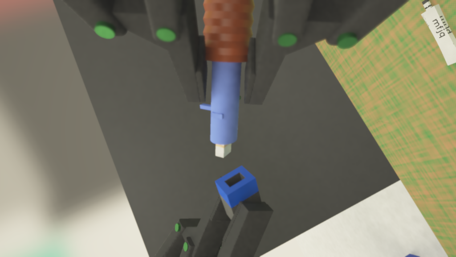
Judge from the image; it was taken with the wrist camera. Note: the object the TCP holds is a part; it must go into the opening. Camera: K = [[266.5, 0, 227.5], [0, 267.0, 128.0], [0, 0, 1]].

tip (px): [223, 153]
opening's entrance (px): [234, 179]
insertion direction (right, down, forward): [0.23, 0.82, 0.52]
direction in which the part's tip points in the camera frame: [-0.04, 0.94, 0.35]
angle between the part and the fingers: 49°
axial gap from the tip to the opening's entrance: 13 mm
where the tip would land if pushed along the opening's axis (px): [230, 175]
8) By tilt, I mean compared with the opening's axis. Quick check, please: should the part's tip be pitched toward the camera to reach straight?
No
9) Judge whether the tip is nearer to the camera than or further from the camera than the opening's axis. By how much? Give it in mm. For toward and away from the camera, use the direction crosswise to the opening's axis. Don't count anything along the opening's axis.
further, 4 mm
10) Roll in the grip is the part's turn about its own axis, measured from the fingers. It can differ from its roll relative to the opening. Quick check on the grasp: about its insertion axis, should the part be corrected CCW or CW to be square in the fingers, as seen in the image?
CCW
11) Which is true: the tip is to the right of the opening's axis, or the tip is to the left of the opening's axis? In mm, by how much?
left, 2 mm
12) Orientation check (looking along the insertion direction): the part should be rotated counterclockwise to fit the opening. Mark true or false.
False
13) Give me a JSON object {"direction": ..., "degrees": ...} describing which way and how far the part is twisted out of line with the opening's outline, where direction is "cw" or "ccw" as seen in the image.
{"direction": "ccw", "degrees": 35}
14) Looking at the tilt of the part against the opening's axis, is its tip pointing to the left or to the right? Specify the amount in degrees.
left, 18°
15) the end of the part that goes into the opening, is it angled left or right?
left
